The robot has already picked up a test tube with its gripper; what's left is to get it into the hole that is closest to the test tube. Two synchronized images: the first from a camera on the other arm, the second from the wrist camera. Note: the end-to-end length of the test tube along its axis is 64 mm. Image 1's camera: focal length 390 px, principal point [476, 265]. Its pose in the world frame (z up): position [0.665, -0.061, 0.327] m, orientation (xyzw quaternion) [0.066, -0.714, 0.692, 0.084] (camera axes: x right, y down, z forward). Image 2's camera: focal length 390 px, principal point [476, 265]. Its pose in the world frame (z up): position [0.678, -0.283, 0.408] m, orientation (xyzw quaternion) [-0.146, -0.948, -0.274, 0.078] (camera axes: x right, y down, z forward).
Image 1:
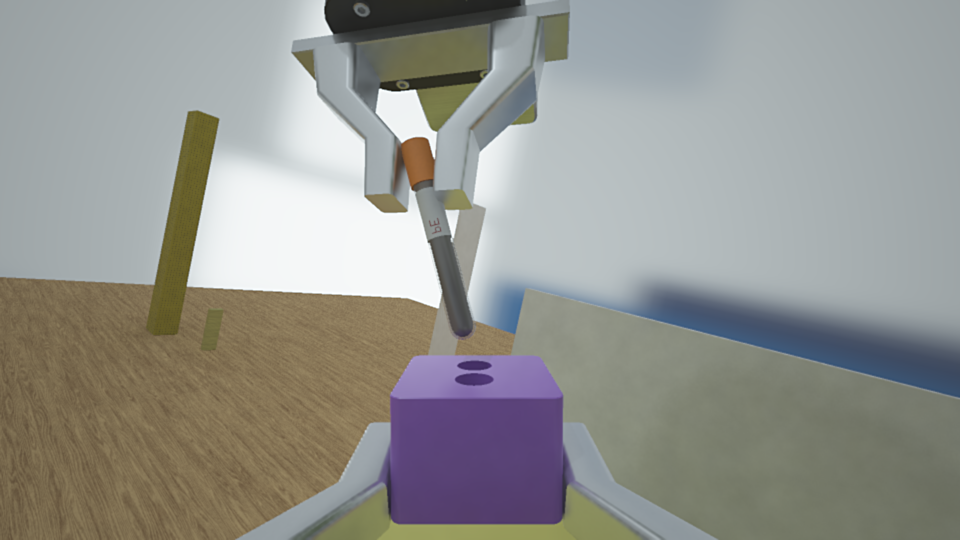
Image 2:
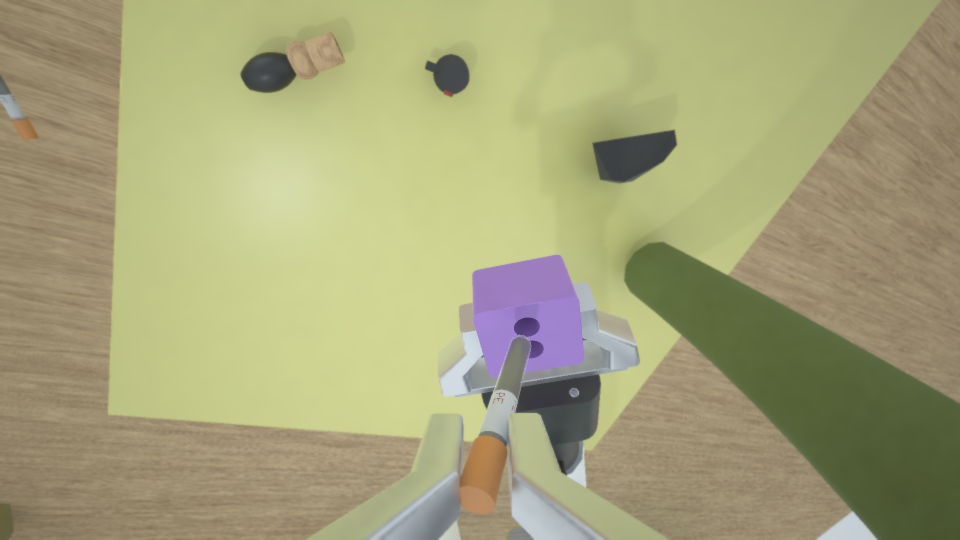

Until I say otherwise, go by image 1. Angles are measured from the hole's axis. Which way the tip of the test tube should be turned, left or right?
It should be turned to the left.
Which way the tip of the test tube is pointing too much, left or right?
It points too much to the right.
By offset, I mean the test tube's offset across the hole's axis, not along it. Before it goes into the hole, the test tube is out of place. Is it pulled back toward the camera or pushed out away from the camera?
Pushed out
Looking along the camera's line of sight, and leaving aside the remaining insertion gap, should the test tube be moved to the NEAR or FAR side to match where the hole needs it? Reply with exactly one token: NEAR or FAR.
NEAR
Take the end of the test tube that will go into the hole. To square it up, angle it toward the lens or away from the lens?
Away from the lens
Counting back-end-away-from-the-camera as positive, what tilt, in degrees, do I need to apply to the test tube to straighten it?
-11 degrees
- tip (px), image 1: [465, 339]
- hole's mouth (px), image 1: [474, 365]
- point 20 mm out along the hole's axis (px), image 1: [474, 298]
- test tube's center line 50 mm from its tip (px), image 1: [425, 185]
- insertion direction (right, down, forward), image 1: [0.00, 1.00, 0.03]
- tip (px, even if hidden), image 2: [522, 339]
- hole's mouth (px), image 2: [526, 327]
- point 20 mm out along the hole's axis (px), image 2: [534, 366]
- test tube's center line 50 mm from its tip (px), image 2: [489, 449]
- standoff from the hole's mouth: 7.5 mm
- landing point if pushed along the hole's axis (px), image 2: [519, 325]
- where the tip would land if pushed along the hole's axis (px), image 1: [465, 364]
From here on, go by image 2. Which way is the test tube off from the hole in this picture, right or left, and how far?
Left, 2.6 mm
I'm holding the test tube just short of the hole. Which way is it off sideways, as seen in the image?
Left.
